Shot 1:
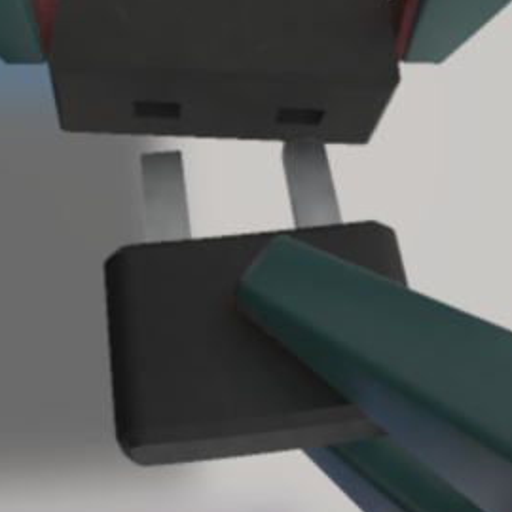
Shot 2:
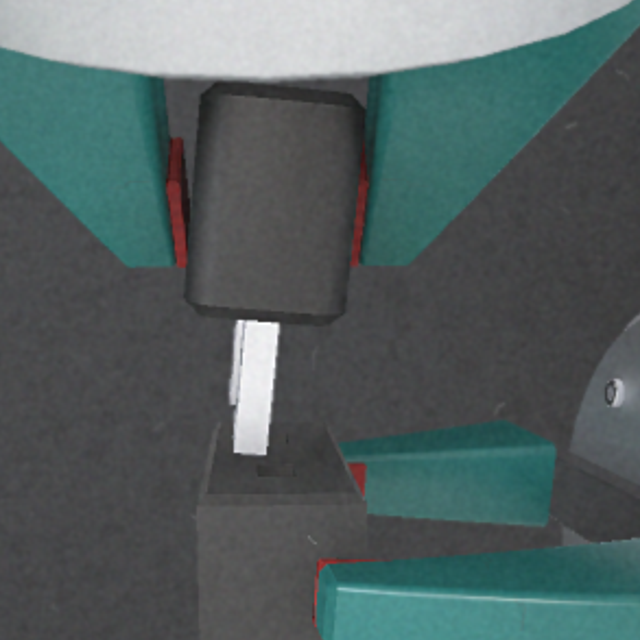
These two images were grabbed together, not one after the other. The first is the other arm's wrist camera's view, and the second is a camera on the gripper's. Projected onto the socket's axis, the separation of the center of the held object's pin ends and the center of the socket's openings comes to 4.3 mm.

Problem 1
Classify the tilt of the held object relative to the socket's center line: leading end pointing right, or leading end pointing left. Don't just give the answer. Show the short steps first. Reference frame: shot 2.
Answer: Leading end at (245, 424)
30 mm back along its center line: (265, 210)
If it were straight, that would be at (244, 209)
The difference has a component of 21.0 px right
At about 7.37 px/mm, that's 21.0 / 7.37 = 2.8 mm
Its back end leans asin(2.8 / 30) = 5° that way, so its leading end points left
Final answer: left
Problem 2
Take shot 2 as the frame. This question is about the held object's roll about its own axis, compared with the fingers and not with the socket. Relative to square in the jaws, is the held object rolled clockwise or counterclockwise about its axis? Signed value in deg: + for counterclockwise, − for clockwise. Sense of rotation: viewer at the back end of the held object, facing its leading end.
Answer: 3
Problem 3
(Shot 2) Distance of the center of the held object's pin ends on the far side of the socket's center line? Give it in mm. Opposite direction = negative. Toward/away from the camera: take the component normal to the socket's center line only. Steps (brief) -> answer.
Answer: Shot 2: leading end at (245, 424), socket at (273, 453)
Shot 1: leading end at (231, 150), socket at (228, 113)
Let g be the gap along the axis, d the offset away from shot 2's camera, and s the offset to the right in shot 2
s ≈ -3.9 mm
In shot 2 it looks 4.0 mm out along the axis: 0.98 g + 0.2 d = 4.0
In shot 1 it looks 0.5 mm across the axis (right is positive): -0.99 d + 0.1 s = 0.5
Solving: g = 4.3 mm, d = -0.9 mm
Final answer: -0.9
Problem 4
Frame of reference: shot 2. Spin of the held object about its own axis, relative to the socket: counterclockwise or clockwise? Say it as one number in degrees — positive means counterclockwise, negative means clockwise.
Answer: 3
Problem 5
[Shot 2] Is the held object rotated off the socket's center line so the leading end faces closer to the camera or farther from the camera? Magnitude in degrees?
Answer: 7 deg farther
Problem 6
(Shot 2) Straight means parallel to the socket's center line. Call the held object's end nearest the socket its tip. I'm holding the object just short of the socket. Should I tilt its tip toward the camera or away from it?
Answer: Toward the camera.
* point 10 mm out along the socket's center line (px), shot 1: (228, 172)
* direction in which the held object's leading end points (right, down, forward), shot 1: [-0.11, -0.83, 0.55]
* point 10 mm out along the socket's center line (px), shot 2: (273, 383)
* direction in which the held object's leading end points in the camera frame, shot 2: [-0.09, 0.97, 0.21]
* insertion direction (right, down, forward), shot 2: [0.01, 1.00, 0.09]
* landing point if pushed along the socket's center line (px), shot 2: (245, 454)
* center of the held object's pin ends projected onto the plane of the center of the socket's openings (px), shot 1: (231, 126)
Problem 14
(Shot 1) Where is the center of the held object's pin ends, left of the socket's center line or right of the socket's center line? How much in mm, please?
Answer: 0.5 mm right
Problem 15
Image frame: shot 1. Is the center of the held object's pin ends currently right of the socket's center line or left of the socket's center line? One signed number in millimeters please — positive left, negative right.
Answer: -0.5
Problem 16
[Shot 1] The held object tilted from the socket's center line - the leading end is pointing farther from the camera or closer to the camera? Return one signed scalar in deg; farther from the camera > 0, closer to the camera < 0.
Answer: 5
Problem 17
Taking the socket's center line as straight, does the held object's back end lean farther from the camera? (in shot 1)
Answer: no
